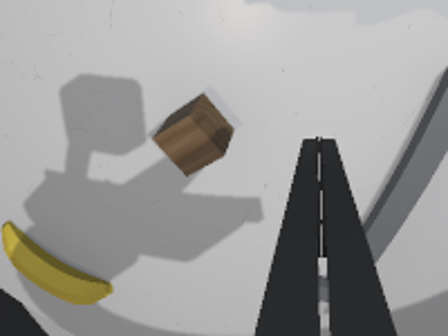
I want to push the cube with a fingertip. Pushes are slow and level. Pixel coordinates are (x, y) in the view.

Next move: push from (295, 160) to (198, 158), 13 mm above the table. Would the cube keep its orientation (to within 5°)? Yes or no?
No
